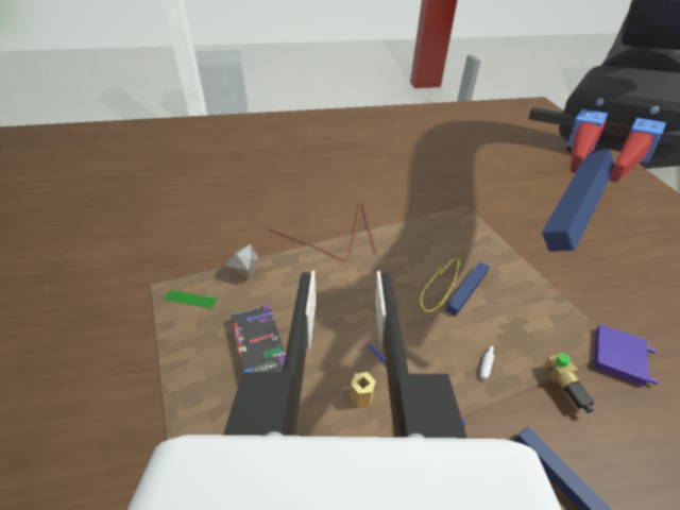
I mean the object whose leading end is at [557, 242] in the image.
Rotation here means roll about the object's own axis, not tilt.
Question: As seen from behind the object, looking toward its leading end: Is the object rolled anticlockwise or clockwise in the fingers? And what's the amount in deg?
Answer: Clockwise, 29 degrees

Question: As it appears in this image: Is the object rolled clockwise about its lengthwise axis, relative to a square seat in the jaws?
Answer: No

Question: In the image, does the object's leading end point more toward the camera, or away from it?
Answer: Toward
